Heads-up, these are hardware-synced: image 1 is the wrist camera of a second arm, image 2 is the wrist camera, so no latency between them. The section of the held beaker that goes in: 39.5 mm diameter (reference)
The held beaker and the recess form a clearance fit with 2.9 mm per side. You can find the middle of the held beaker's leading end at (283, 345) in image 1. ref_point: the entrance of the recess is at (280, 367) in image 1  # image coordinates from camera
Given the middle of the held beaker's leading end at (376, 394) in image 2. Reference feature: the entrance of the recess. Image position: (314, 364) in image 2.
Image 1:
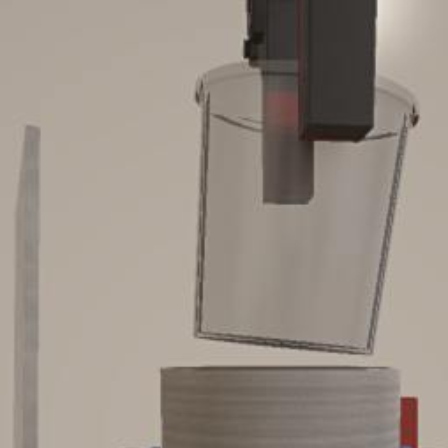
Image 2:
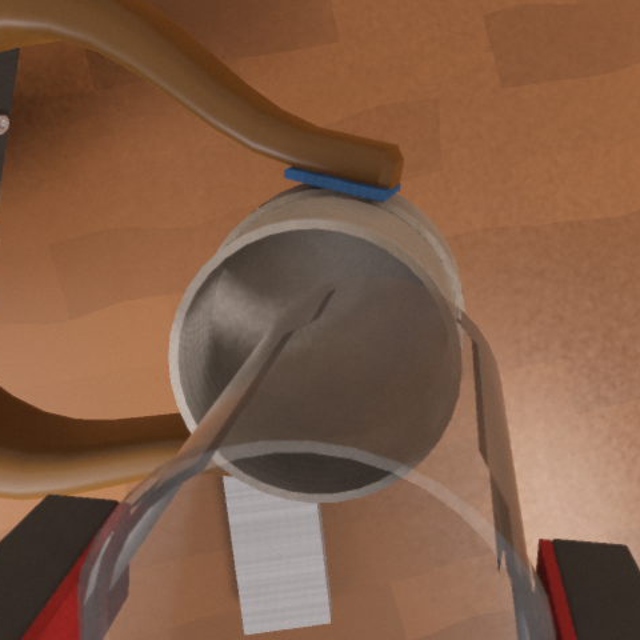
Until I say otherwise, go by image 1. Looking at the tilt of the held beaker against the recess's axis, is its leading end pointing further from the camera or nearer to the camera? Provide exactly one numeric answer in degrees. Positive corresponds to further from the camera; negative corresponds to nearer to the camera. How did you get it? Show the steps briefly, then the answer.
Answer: If it were straight, the held beaker would be seen about 91° from end-on
It's seen about 89° from end-on
Its back end leans 91 - 89 = 2° nearer to the camera, so its leading end points further from the camera
So: +2

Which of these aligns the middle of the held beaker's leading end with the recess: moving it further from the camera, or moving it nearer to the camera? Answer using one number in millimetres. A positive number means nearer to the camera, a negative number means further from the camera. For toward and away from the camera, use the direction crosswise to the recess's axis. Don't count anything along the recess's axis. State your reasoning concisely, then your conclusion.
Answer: Image 1: leading end at (283, 345), recess at (280, 367)
Image 2: leading end at (376, 394), recess at (314, 364)
Let g be the gap along the axis, d the offset away from image 1's camera, and s the offset to the right in image 1
s ≈ 0.6 mm
In image 1 it looks 4.8 mm out along the axis: 1.0 g + 0.02 d = 4.8
In image 2 it looks 10.9 mm across the axis (right is positive): 0.99 d + 0.16 s = 10.9
Solving: g = 4.6 mm, d = 10.9 mm
So: +10.9

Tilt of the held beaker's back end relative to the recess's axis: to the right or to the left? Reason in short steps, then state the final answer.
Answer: Leading end at (283, 345)
30 mm back along its center line: (297, 203)
If it were straight, that would be at (283, 203)
The difference has a component of 13.9 px to the right
At about 4.71 px/mm, that's 13.9 / 4.71 = 3.0 mm
Its back end leans asin(3.0 / 30) = 6° that way, so its leading end points to the left
So: right

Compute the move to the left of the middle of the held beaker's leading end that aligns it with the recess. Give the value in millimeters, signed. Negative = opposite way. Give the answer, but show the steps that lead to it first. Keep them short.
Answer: Leading end at (283, 345), recess at (280, 367)
Gap along the axis ≈ 4.6 mm
Pushed straight in, it lands at (283, 366)
Its miss has a component of 3.0 px to the right
Scale that way ≈ 4.73 px/mm
Offset = 3.0 / 4.73 = 0.6 mm
So: +0.6
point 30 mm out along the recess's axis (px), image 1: (280, 216)
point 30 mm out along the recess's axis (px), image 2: (278, 455)
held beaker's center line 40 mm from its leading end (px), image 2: (329, 581)
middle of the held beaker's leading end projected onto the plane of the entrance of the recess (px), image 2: (378, 382)

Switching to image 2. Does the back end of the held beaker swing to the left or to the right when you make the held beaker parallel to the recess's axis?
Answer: right

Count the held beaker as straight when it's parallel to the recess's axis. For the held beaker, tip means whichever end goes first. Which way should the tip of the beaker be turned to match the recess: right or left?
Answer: Left
